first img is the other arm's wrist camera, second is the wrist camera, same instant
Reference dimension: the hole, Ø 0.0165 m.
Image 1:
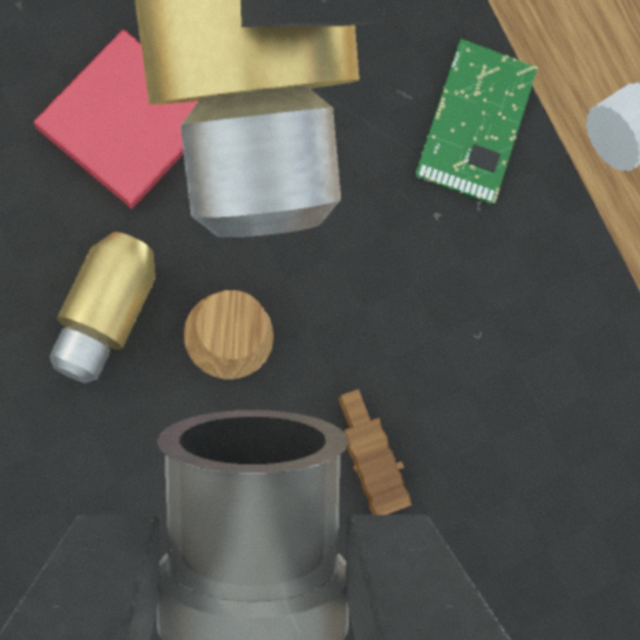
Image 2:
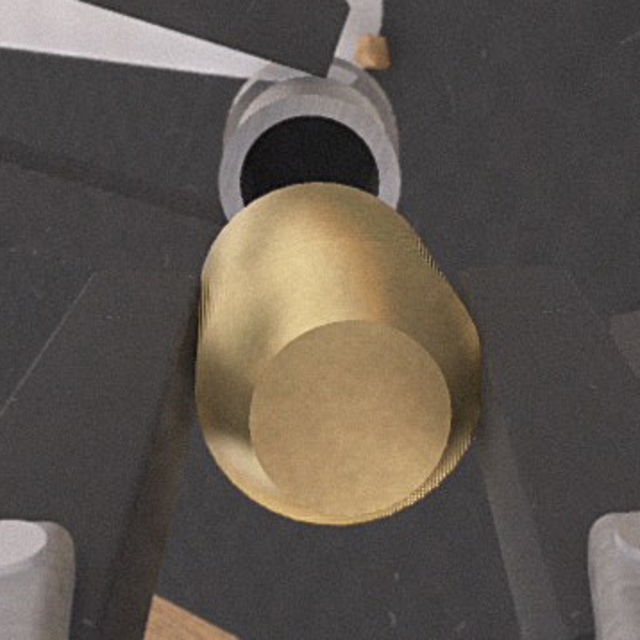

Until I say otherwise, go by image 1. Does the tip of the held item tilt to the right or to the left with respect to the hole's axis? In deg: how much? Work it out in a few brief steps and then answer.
Tip at (268, 229)
10 mm back along its center line: (257, 132)
If it were straight, that would be at (268, 132)
The difference has a component of 10.8 px to the left
At about 9.69 px/mm, that's 10.8 / 9.69 = 1.1 mm
Its rear end leans asin(1.1 / 10) = 6° that way, so its tip points to the right
Final answer: right, 6 degrees

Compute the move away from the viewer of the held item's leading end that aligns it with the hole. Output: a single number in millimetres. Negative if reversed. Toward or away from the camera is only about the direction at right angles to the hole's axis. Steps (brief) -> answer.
Image 1: tip at (268, 229), hole at (252, 439)
Image 2: tip at (306, 262), hole at (309, 183)
Let g be the gap along the axis, d the offset away from image 1's camera, and s the offset to the right in image 1
s ≈ 1.7 mm
In image 1 it looks 22.2 mm out along the axis: 0.94 g + 0.33 d = 22.2
In image 2 it looks 0.1 mm across the axis (right is positive): 0.96 d - 0.29 s = 0.1
Solving: g = 23.4 mm, d = 0.6 mm
Final answer: -0.6

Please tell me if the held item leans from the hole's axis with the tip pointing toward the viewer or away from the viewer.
toward

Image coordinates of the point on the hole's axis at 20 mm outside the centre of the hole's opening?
(252, 262)

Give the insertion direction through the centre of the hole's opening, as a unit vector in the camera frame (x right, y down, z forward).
[0.00, 0.95, 0.30]

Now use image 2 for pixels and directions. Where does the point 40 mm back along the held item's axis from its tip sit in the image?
(344, 393)

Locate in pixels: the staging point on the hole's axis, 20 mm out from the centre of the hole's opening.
(307, 235)

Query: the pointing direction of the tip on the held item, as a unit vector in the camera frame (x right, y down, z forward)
[-0.11, -0.13, 0.99]

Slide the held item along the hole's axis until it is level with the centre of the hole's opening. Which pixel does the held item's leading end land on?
(309, 197)

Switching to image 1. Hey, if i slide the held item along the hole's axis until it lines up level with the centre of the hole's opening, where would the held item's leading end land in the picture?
(267, 437)
